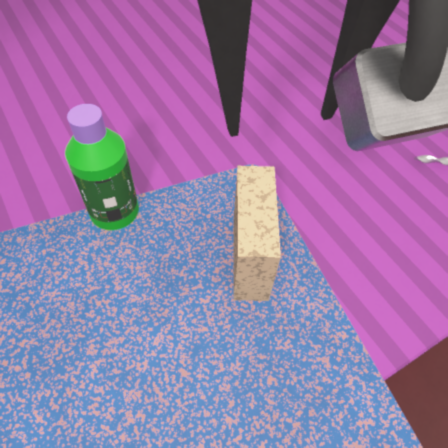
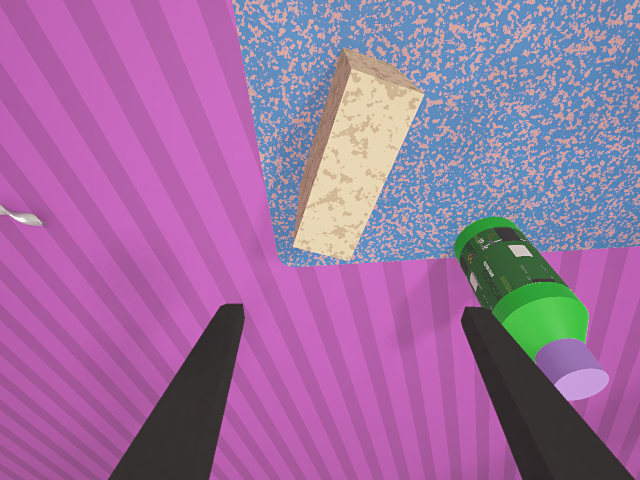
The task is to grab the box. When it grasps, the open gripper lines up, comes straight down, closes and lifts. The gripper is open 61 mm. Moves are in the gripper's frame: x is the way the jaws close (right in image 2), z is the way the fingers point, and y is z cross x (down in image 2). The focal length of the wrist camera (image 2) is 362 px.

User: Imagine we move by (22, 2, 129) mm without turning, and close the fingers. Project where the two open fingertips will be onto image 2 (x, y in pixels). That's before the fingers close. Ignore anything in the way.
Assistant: (321, 153) and (427, 155)

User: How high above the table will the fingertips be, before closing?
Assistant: 51 mm

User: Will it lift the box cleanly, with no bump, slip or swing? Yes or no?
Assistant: No

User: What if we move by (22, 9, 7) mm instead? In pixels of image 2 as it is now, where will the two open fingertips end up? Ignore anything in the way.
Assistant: (321, 316) and (519, 319)

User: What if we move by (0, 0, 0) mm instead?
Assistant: (244, 309) and (462, 312)

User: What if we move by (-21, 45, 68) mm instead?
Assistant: (235, 278) and (357, 279)

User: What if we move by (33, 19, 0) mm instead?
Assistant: (357, 357) and (554, 360)
